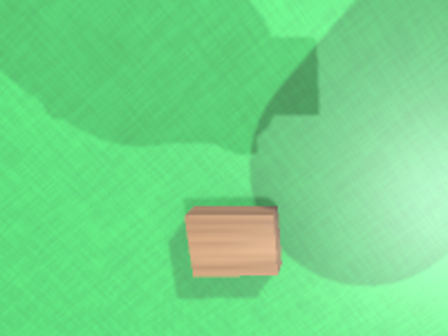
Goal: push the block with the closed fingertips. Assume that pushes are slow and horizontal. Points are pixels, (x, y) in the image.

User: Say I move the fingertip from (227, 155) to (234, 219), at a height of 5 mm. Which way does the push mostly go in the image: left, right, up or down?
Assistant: down

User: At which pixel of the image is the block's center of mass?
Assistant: (235, 240)

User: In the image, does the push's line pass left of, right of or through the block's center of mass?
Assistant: Through it

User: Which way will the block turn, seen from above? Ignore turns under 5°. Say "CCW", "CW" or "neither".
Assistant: neither
